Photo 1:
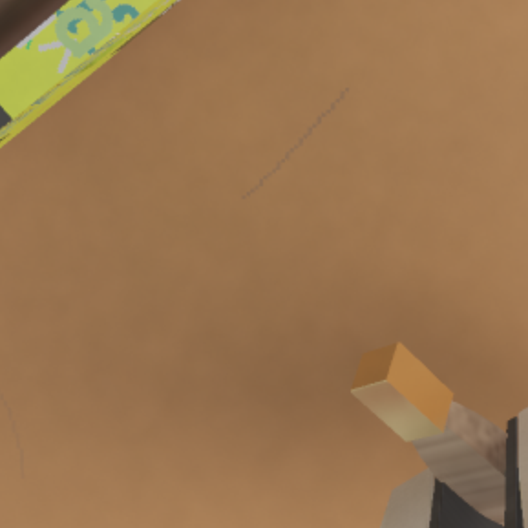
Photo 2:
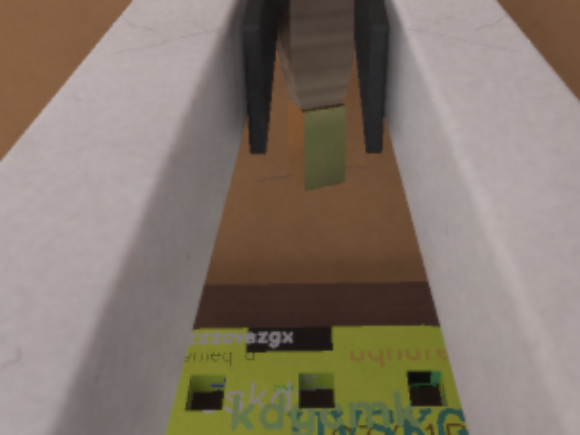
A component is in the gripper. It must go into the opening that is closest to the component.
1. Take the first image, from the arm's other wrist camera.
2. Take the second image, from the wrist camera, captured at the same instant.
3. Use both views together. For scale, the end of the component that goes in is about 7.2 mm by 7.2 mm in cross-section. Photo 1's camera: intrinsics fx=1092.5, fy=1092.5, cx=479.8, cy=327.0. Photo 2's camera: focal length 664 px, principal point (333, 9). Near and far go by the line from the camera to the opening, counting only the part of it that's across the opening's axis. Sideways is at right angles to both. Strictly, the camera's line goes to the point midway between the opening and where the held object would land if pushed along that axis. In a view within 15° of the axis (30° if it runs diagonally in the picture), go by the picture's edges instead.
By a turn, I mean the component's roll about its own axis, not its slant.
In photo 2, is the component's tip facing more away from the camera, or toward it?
away
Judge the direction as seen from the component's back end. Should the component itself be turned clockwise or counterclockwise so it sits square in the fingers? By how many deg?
clockwise, 23 deg
